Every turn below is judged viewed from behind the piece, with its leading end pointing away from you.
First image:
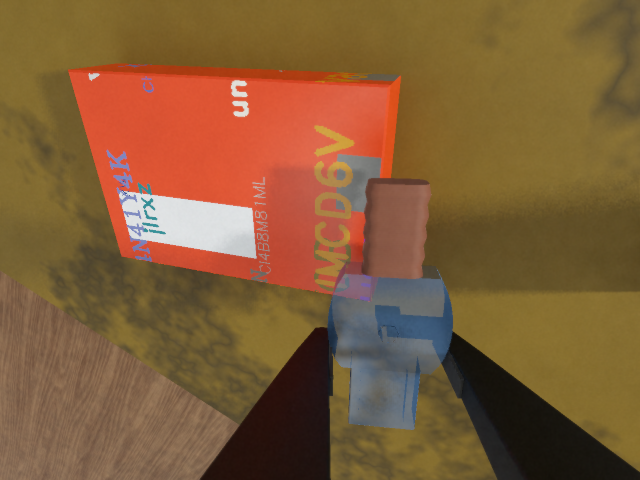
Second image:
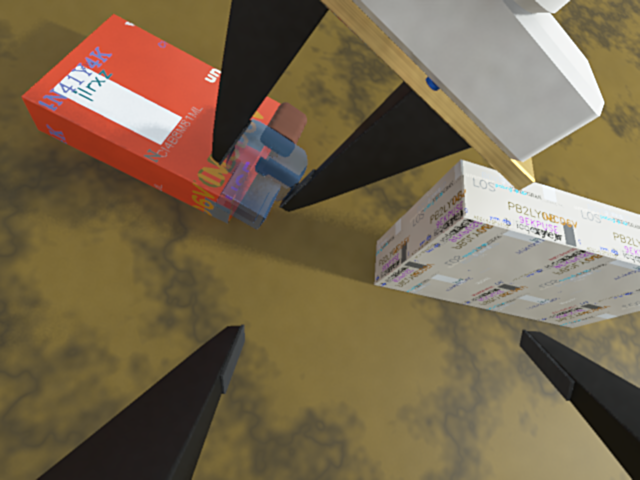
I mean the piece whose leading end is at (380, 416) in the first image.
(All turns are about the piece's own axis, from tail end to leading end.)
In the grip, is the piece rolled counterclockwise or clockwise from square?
clockwise
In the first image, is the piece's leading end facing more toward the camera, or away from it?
away
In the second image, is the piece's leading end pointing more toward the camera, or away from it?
toward
